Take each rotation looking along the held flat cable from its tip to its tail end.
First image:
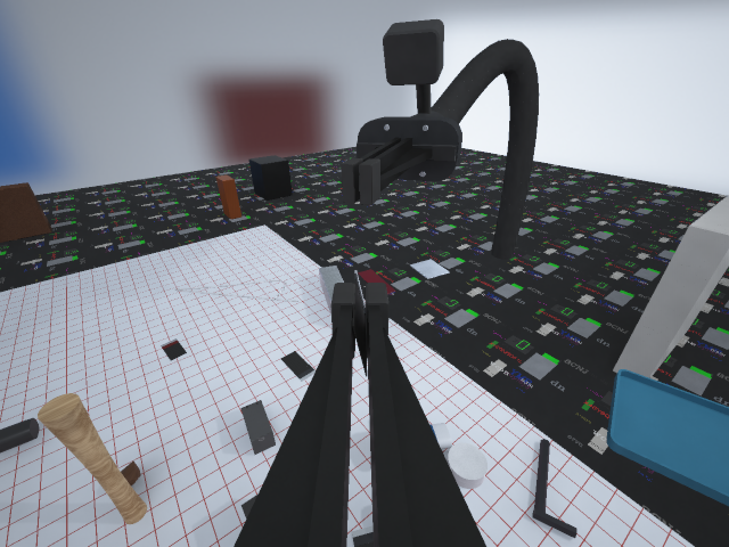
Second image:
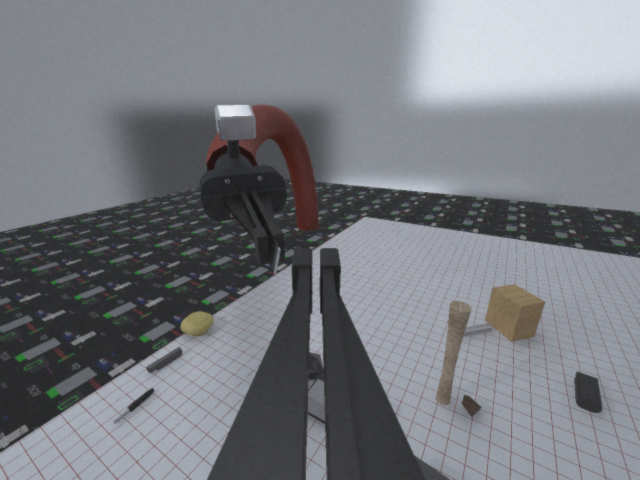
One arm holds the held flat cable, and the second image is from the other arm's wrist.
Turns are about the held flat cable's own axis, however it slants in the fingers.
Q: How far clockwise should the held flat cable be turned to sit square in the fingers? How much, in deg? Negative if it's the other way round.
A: -12.4
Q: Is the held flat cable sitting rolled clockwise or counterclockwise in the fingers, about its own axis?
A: clockwise
